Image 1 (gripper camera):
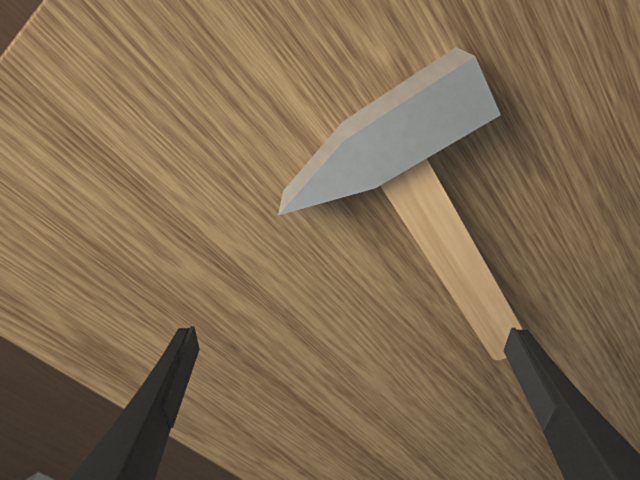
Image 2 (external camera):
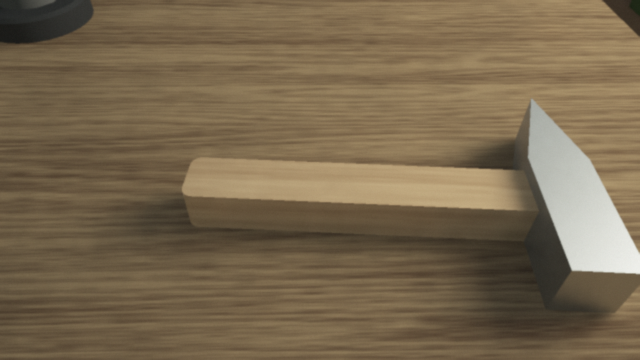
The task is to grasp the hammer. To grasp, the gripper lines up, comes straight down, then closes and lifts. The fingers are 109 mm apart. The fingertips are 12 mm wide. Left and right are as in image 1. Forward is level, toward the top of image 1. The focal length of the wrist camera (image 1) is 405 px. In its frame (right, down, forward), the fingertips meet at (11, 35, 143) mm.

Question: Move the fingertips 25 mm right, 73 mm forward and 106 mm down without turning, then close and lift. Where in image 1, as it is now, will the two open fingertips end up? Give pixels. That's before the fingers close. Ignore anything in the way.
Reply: (284, 65) and (512, 65)

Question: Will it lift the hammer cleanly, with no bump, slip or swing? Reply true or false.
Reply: false

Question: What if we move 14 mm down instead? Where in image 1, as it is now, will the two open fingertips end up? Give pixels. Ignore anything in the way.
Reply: (207, 311) and (493, 312)

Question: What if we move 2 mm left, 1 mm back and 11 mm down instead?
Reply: (198, 317) and (488, 318)

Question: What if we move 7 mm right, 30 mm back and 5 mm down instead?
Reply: (229, 381) and (500, 383)
